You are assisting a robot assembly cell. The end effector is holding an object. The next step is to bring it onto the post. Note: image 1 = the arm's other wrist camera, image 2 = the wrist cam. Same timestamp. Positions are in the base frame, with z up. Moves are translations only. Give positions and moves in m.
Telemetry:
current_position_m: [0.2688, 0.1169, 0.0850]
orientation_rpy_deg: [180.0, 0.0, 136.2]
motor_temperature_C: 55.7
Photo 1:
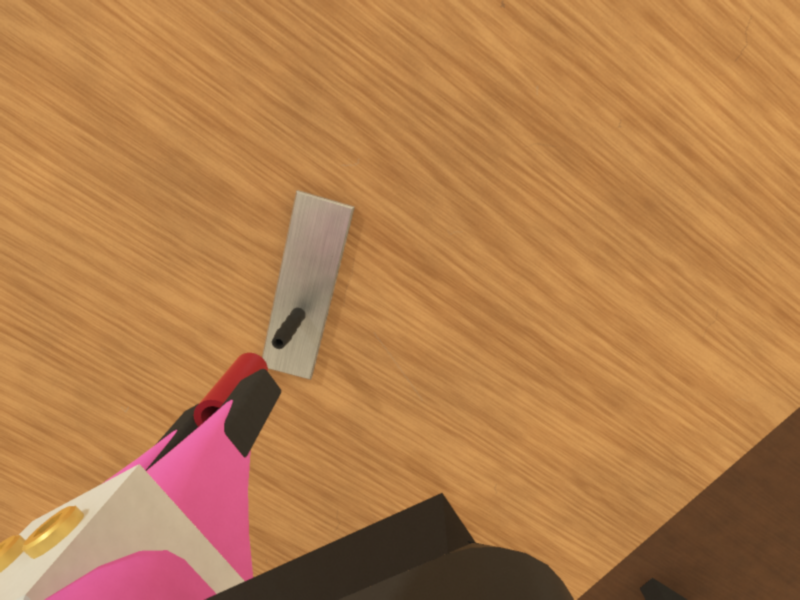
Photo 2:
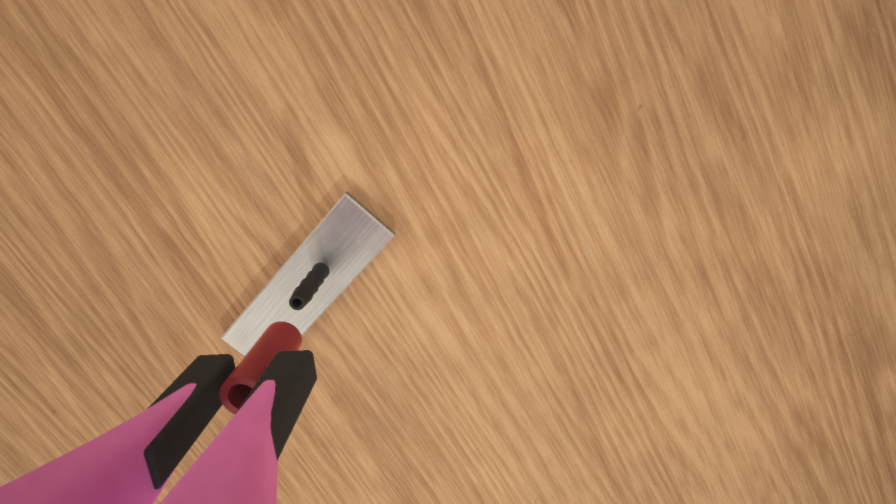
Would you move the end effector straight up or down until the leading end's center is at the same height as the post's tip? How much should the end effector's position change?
[0.0000, 0.0000, -0.0198]
